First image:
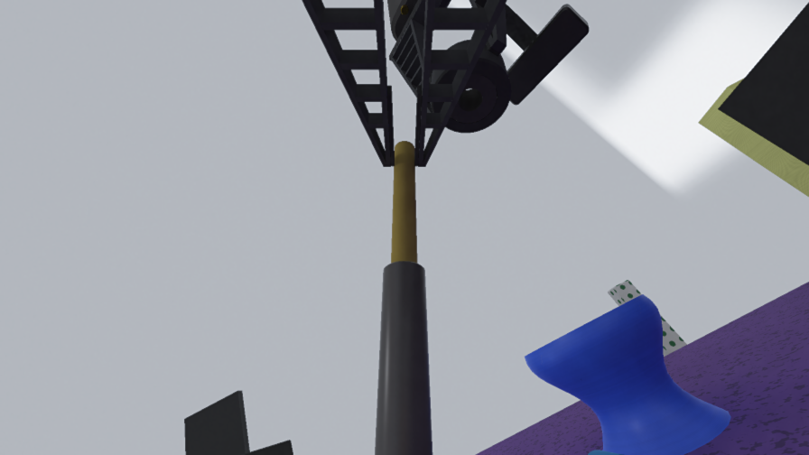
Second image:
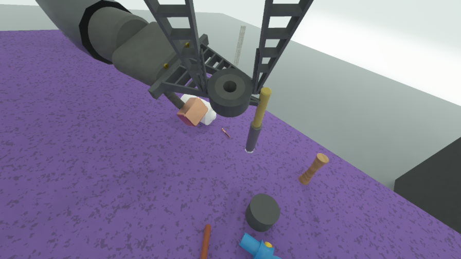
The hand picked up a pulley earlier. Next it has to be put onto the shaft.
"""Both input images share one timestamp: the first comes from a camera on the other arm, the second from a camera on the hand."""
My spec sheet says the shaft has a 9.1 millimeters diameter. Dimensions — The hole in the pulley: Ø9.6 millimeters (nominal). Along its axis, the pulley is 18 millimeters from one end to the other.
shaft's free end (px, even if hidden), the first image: [404, 147]
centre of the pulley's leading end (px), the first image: [470, 100]
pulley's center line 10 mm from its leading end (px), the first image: [468, 87]
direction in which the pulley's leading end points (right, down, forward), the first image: [-0.07, 0.78, -0.62]
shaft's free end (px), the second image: [266, 90]
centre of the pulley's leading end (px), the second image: [229, 99]
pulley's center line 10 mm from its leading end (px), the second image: [229, 92]
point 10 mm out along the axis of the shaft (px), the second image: [268, 82]
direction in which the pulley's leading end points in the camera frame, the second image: [-0.02, 0.36, 0.93]
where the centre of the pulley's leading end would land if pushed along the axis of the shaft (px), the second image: [229, 102]
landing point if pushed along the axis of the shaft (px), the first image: [471, 106]

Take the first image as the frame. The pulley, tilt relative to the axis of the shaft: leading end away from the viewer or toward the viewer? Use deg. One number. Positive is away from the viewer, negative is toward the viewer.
-4

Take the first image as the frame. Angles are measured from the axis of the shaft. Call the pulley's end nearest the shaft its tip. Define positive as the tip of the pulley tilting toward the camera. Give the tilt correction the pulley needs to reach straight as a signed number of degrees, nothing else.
-4

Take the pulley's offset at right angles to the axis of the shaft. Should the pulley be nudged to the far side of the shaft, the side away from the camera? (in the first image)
Yes

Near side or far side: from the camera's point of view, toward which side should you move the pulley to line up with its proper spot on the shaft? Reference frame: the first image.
Far side

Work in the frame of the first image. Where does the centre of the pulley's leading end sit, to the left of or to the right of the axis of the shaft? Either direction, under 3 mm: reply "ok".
right

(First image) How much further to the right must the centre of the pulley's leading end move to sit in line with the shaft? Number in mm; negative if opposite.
-29.2

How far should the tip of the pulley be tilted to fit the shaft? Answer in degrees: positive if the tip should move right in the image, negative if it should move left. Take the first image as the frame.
+3°

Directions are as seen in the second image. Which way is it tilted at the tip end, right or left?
left

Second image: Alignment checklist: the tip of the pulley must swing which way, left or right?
right
